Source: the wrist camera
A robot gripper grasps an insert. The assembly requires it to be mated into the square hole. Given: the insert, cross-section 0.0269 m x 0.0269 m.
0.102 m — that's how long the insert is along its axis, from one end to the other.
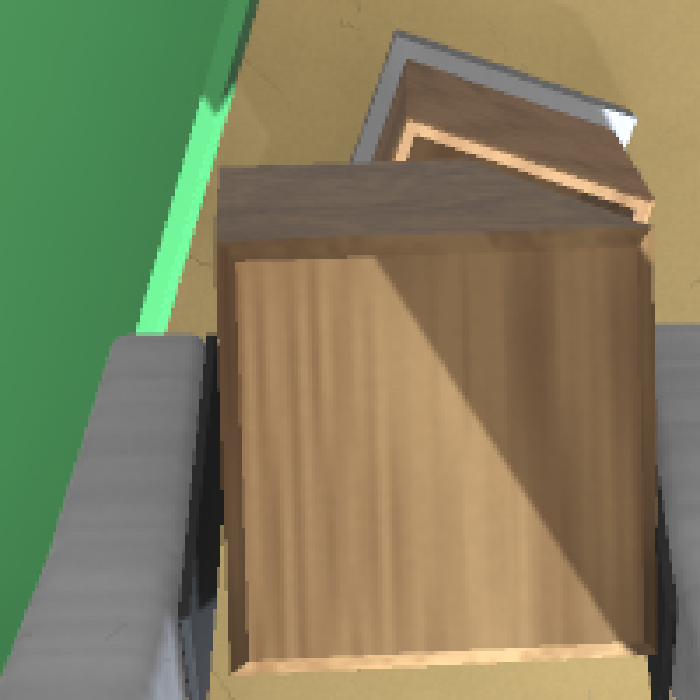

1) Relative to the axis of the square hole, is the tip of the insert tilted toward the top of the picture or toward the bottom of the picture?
Down
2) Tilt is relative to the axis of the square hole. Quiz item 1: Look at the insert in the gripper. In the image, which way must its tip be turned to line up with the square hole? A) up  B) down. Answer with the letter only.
A
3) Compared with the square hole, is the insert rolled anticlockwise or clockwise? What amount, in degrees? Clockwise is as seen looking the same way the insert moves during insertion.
Anticlockwise, 20 degrees
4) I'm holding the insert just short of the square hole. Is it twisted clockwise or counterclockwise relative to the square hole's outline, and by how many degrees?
Counterclockwise, 20 degrees.
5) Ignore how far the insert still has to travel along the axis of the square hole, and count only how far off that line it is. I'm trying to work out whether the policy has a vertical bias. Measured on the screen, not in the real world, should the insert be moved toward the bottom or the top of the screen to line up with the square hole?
Bottom
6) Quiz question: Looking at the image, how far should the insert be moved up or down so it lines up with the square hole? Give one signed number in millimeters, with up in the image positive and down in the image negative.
-3.5 mm
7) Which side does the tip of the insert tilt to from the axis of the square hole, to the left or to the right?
Left
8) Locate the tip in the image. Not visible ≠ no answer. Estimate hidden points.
(346, 285)
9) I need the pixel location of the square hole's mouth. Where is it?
(486, 279)
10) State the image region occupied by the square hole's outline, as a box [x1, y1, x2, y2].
[339, 134, 636, 421]
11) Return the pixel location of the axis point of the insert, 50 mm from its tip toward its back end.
(380, 344)
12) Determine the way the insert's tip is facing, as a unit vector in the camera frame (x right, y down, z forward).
[-0.08, -0.08, 0.99]
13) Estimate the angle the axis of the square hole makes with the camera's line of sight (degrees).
14 degrees
